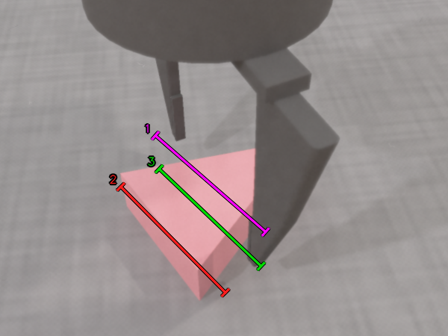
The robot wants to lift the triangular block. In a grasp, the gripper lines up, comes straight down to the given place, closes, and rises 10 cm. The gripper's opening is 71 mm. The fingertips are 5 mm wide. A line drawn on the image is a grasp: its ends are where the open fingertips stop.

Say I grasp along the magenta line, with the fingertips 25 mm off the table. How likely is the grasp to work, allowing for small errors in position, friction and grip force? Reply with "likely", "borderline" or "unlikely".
unlikely
